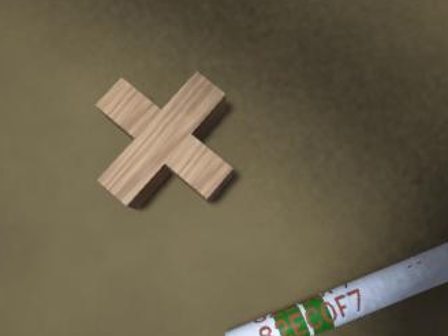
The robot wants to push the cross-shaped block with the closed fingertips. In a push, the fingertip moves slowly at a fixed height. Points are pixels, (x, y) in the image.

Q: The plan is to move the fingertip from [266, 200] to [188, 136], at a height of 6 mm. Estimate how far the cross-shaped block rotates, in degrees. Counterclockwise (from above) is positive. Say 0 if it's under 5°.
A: 10
